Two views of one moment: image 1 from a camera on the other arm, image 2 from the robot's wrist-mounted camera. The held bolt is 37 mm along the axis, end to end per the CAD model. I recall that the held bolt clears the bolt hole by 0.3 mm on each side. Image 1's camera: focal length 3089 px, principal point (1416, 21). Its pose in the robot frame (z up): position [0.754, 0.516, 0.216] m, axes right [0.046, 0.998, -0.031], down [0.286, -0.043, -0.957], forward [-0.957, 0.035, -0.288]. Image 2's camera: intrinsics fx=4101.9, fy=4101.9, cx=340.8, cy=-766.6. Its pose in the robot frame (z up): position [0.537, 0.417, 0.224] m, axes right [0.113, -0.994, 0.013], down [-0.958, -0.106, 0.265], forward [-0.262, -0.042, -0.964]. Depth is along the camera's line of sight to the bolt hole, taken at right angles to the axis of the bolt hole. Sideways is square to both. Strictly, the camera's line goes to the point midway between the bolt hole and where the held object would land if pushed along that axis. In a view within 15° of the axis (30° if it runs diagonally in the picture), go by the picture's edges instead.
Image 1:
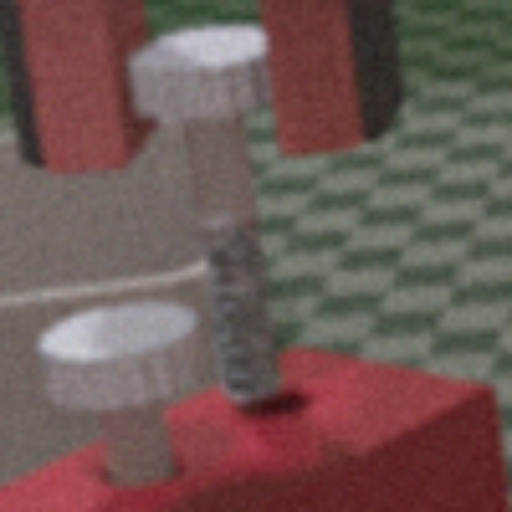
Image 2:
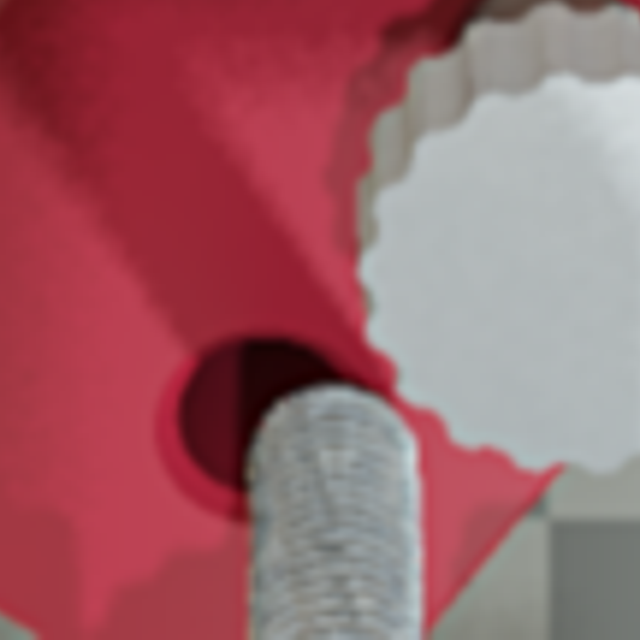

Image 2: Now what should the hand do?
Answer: Shift the held bolt 2 mm to the left. Then guide it straight in.
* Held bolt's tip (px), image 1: (253, 389)
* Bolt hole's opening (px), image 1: (279, 401)
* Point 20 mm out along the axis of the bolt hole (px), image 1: (252, 219)
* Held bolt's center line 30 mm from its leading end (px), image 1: (212, 112)
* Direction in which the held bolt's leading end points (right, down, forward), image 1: [0.03, 0.96, 0.29]
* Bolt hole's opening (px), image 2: (265, 428)
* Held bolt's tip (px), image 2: (333, 455)
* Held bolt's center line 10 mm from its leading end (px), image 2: (335, 618)
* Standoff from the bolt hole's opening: 1 mm
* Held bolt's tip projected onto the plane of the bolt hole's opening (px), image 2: (333, 433)
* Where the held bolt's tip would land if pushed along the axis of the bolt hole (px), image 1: (255, 402)
